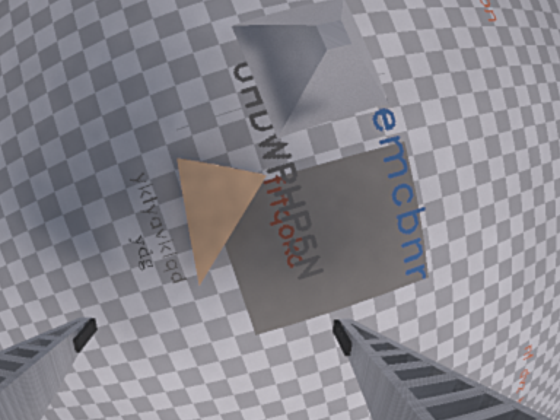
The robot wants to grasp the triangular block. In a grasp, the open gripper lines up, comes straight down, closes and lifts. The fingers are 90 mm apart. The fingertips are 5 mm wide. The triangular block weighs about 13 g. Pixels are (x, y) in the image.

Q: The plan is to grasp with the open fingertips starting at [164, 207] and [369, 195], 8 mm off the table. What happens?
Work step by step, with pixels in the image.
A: Way in: clear.
The fingers overlap it by 8 mm from their tips.
Width at the pads: 29 mm
Once gripped, the pads press on it about 20° from head-on.
Weight: about 13 g
Center of mass: [214, 205], 2 mm horizontally from the middle of where it's gripped
The pads can hold that.
Answer: It's held firmly, and lifts cleanly.
